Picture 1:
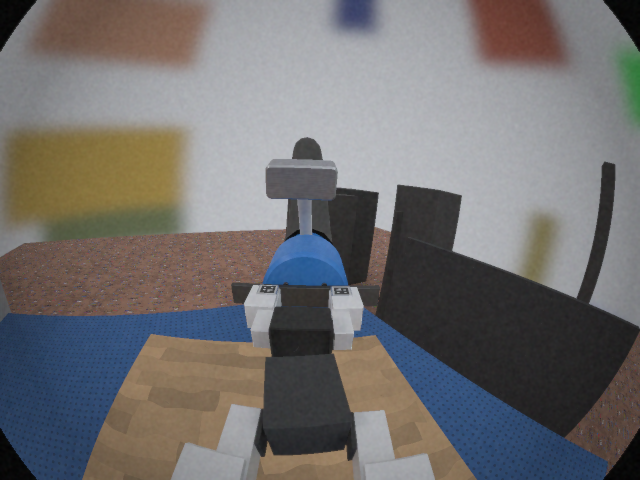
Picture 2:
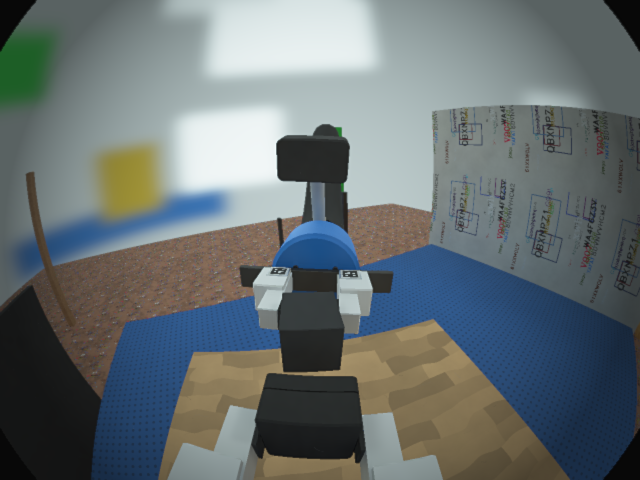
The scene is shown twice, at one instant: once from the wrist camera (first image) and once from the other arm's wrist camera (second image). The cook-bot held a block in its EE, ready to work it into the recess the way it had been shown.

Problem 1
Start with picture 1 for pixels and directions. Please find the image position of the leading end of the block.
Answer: (300, 376)

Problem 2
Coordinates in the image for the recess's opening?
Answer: (301, 351)

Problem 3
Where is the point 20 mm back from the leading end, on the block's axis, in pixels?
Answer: (304, 407)

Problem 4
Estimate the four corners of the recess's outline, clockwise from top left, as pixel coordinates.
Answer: (270, 329), (330, 330), (328, 369), (275, 368)

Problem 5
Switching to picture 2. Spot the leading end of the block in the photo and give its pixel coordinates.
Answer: (312, 352)

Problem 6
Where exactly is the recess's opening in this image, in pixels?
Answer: (311, 400)

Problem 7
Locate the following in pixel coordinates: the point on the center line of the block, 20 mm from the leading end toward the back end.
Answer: (309, 330)

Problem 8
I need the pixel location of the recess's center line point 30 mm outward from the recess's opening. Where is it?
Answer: (314, 357)

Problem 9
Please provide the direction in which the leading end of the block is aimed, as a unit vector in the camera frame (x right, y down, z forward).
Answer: [0.10, 0.27, -0.96]

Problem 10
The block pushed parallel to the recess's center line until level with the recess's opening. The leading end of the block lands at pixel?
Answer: (309, 391)

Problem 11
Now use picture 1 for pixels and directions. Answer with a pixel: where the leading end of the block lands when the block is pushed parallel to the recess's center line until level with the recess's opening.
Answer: (302, 343)

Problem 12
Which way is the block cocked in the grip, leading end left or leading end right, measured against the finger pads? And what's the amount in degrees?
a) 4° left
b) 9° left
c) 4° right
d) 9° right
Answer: b

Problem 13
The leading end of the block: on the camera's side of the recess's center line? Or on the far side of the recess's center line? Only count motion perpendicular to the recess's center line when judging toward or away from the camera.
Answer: Camera's side

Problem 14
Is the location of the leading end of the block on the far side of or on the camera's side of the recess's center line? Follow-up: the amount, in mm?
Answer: 7.3 mm to the camera's side

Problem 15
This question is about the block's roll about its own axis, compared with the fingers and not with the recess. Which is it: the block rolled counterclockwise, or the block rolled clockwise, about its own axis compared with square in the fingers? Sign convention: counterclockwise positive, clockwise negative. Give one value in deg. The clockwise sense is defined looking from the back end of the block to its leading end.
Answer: 0

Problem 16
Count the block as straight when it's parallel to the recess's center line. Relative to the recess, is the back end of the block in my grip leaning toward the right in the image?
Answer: Yes

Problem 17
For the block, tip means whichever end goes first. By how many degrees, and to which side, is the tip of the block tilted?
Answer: 7° to the left

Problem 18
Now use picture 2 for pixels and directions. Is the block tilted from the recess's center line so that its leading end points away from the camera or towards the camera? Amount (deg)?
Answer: 0°

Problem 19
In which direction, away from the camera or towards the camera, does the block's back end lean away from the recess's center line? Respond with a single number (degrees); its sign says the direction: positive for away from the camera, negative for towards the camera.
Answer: 0
